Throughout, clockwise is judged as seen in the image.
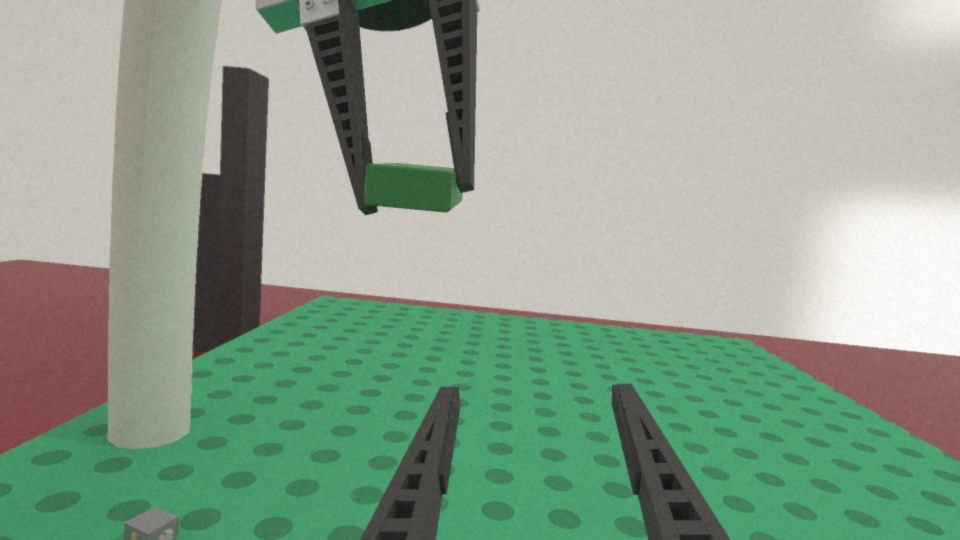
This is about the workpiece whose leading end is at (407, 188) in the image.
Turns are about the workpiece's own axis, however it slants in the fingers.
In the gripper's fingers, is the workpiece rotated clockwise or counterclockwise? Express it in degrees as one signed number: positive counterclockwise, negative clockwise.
-18
